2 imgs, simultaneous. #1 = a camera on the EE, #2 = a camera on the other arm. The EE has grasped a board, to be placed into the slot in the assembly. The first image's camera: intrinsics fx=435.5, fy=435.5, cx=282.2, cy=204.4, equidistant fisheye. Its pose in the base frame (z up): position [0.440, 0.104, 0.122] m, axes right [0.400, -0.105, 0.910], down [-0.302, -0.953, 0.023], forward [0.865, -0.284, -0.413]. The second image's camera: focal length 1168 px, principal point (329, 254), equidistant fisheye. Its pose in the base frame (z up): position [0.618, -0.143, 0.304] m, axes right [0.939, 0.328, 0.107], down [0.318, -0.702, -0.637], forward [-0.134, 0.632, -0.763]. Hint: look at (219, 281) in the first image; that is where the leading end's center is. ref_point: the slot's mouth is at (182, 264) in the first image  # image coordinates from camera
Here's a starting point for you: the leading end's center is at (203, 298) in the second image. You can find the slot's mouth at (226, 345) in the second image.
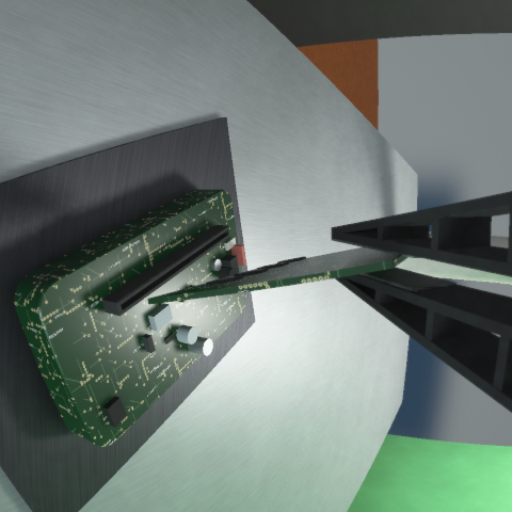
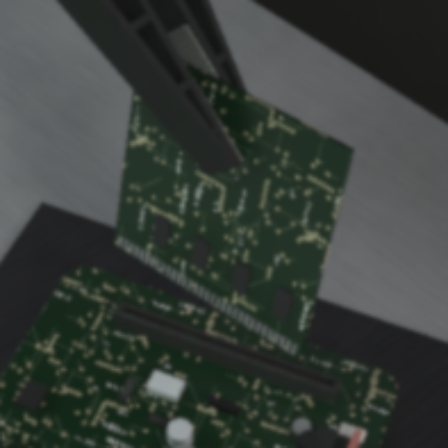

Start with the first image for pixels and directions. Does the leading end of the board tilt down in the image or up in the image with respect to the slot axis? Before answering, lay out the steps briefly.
Leading end at (219, 281)
50 mm back along its center line: (363, 256)
If it were straight, that would be at (369, 297)
The difference has a component of 40.5 px up in the image
At about 3.57 px/mm, that's 40.5 / 3.57 = 11.3 mm
Its rear end leans asin(11.3 / 50) = 13° that way, so its leading end points down in the image
Answer: Down
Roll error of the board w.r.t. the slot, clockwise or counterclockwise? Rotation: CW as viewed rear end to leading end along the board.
Clockwise
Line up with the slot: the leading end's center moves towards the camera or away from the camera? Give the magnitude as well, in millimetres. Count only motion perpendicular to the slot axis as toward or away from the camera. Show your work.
The first image: leading end at (219, 281), slot at (182, 264)
The second image: leading end at (203, 298), slot at (226, 345)
Let g be the gap along the axis, d the offset away from the first image's camera, and s the offset downward in the first image
s ≈ 4.3 mm
In the first image it looks 12.5 mm out along the axis: 0.8 g + 0.6 d - 0.01 s = 12.5
In the second image it looks 12.9 mm out along the axis: 0.58 g - 0.61 d - 0.54 s = 12.9
Solving: g = 20.1 mm, d = -5.9 mm
Answer: Away, 5.9 mm
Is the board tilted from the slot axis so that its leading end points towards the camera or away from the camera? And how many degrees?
Away, 6 deg
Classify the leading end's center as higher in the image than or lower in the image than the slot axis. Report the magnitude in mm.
Lower, 4.3 mm
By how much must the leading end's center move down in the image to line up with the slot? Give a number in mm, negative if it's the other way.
-4.3
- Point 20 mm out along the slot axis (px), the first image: (229, 269)
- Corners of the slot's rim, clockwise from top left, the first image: (122, 303), (227, 230), (228, 235), (123, 309)
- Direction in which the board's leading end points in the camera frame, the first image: [-0.86, 0.22, 0.45]
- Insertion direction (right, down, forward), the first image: [-0.91, -0.02, 0.41]
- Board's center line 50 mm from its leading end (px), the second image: (231, 147)
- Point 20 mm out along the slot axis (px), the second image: (228, 304)
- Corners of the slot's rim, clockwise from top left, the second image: (126, 306), (333, 380), (330, 386), (123, 311)
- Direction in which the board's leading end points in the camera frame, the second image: [-0.20, 0.79, 0.58]
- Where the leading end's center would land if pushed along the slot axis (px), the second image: (202, 339)
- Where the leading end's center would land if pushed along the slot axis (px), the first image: (171, 274)
